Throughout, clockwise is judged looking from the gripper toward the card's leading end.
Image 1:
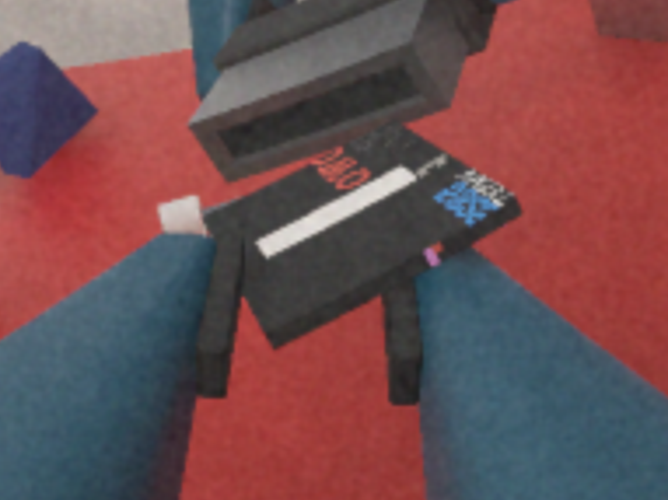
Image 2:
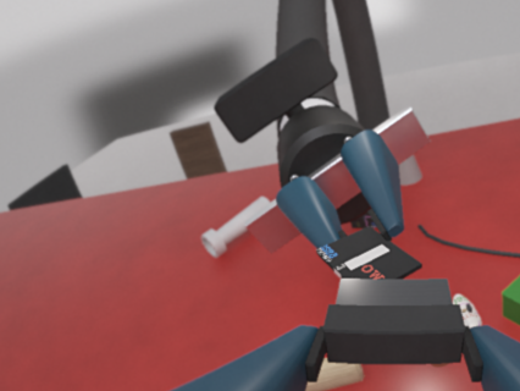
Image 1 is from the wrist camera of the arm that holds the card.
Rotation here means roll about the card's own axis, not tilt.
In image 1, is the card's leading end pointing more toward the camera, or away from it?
away

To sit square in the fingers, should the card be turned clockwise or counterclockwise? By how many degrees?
26° clockwise

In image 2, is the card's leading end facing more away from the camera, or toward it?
toward
